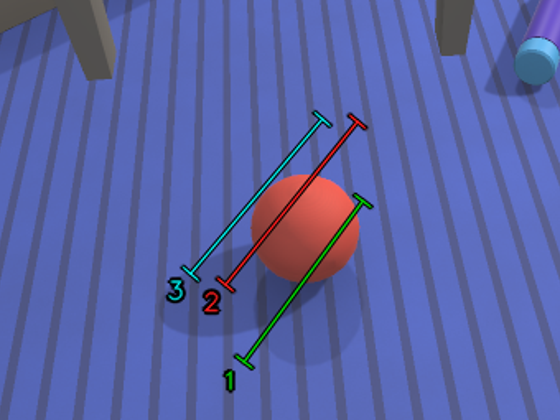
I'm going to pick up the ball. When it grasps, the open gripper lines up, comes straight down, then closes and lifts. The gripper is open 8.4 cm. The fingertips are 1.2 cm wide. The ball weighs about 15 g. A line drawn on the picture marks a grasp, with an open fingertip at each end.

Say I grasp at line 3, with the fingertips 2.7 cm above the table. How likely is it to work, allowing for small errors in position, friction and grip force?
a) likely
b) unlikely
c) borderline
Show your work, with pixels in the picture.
Open fingertips: (190, 273) and (322, 119)
Way in: clear.
The fingers overlap it by 0.5 cm from their tips.
They meet a corner or a slope.
That's too steep for friction to hold.
Answer: b
